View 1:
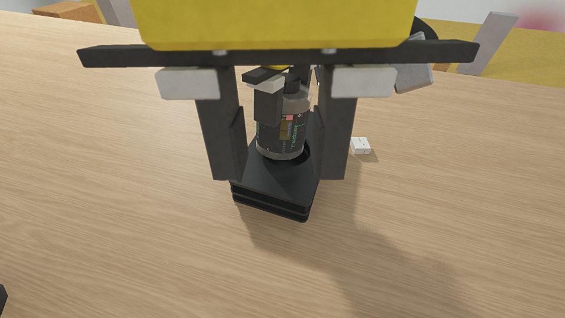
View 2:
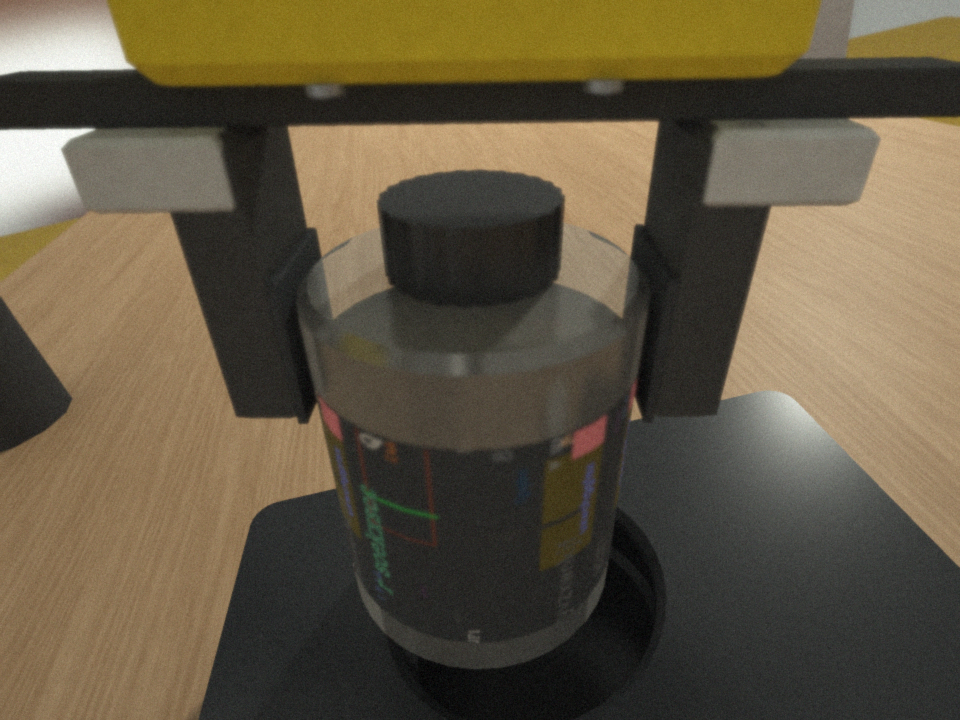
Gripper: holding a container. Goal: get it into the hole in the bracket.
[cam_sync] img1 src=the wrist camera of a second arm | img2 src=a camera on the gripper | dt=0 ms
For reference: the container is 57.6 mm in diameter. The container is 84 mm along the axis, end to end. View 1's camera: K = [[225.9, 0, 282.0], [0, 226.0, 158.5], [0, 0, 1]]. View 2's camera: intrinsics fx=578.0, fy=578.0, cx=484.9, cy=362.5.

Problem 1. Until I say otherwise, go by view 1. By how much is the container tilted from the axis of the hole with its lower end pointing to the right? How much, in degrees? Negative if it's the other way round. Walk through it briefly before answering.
Lower end at [279, 146]
50 mm back along its center line: [283, 108]
If it were straight, that would be at [280, 112]
The difference has a component of 2.7 px to the right
At about 0.93 px/mm, that's 2.7 / 0.93 = 2.9 mm
Its rear end leans asin(2.9 / 50) = 3° that way, so its lower end points to the left
So: -3

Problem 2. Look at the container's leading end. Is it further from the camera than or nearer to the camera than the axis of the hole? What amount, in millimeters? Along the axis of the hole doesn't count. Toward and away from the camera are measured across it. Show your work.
View 1: lower end at [279, 146], hole at [286, 147]
View 2: lower end at [481, 551], hole at [520, 583]
Let g be the gap along the axis, d the offset away from view 1's camera, and s the offset to the right in view 1
s ≈ -8.3 mm
In view 1 it looks 0.9 mm out along the axis: 0.73 g + 0.69 d + 0.01 s = 0.9
In view 2 it looks -7.2 mm across the axis (right is positive): 0.96 d + 0.28 s = -7.2
Solving: g = 6.1 mm, d = -5.1 mm
So: nearer, 5.1 mm

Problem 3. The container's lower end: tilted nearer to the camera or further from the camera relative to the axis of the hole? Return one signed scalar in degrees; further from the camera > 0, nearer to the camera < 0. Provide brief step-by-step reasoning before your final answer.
Lower end at [279, 146]
50 mm back along its center line: [283, 108]
If it were straight, that would be at [280, 112]
The difference has a component of 4.0 px further from the camera
At about 0.54 px/mm, that's 4.0 / 0.54 = 7.4 mm
Its rear end leans asin(7.4 / 50) = 9° that way, so its lower end points nearer to the camera
So: -9

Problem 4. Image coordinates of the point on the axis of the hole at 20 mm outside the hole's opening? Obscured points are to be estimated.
[286, 135]

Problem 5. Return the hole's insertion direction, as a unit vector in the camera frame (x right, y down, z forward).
[-0.03, 0.69, 0.72]

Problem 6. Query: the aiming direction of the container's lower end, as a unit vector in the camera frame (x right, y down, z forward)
[-0.09, 0.79, 0.61]

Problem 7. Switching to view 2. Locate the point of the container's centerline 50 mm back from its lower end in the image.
[476, 376]

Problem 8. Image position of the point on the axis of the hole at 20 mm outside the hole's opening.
[507, 527]

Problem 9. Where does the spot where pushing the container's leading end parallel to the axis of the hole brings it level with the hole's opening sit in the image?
[486, 568]

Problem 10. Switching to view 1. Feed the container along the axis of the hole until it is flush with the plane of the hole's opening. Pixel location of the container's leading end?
[279, 150]
